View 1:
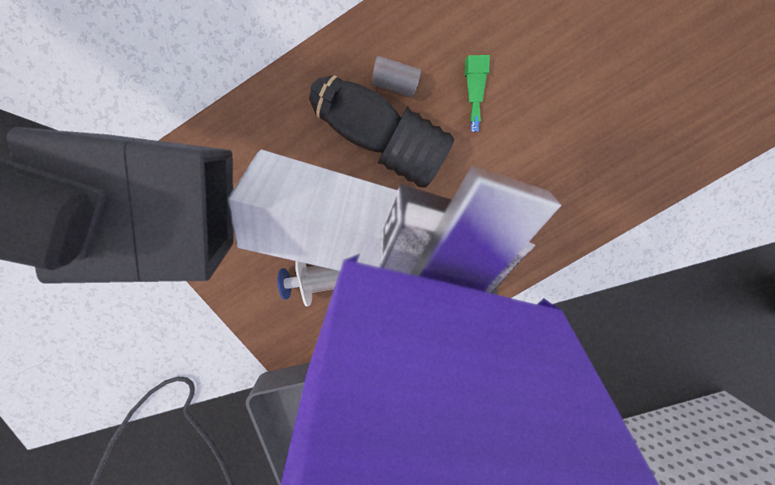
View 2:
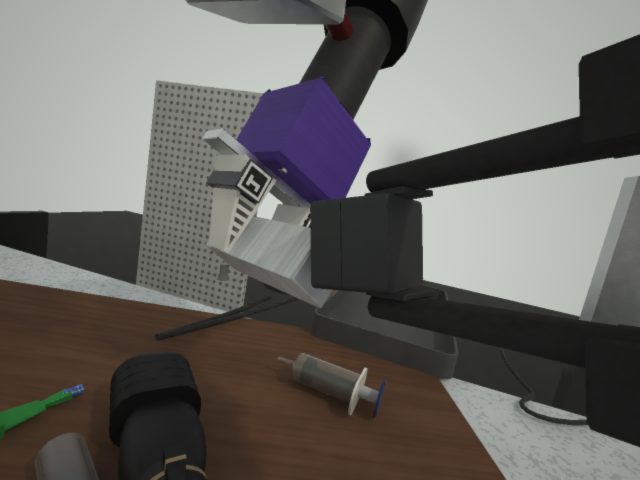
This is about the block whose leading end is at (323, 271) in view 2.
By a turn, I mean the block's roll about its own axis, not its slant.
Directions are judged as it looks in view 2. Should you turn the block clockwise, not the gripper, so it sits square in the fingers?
No
